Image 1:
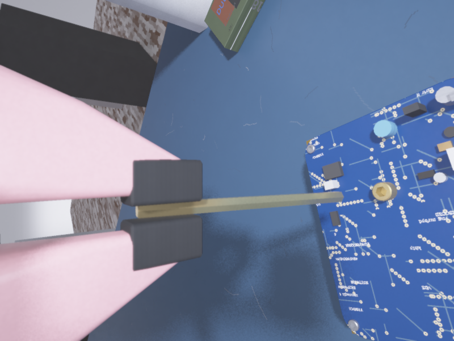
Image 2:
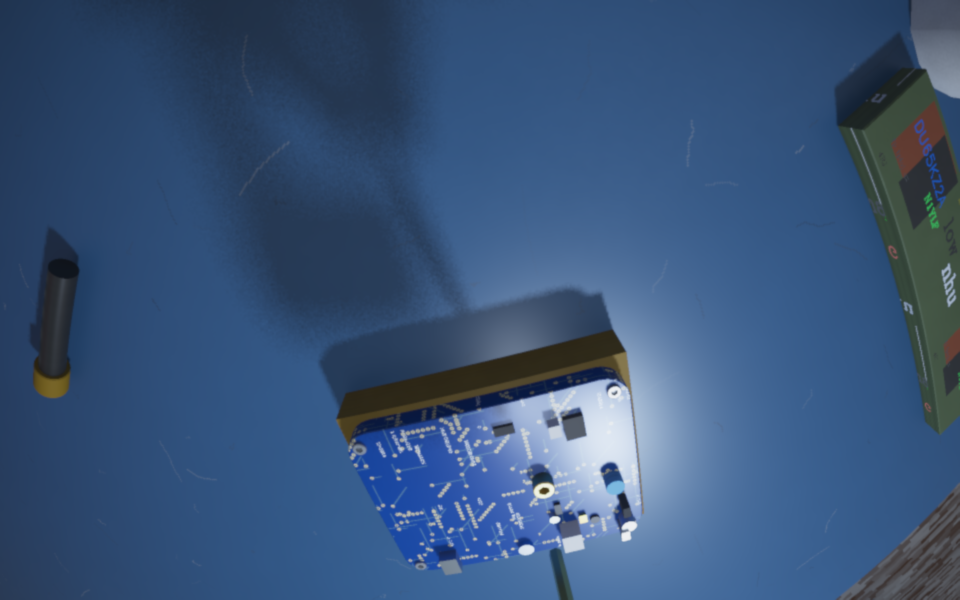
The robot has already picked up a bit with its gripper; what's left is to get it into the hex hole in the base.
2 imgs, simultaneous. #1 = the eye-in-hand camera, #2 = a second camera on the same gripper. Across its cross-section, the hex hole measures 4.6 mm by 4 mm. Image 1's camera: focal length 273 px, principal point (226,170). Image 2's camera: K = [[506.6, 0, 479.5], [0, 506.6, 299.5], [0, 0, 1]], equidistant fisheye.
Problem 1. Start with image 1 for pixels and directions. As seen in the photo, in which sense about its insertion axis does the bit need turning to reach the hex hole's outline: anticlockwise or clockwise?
anticlockwise

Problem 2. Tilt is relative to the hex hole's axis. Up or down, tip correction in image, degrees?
Up 2°

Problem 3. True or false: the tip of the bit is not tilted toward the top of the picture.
True

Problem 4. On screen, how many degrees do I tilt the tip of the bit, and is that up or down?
2°, up

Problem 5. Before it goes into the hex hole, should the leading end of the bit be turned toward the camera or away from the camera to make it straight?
away

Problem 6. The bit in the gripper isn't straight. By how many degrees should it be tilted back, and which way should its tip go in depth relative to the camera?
9°, tip away from the camera

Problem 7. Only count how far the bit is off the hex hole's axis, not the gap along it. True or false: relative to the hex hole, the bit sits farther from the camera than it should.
True

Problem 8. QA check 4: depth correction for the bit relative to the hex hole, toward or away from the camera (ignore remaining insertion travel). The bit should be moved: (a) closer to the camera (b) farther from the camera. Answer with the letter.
a
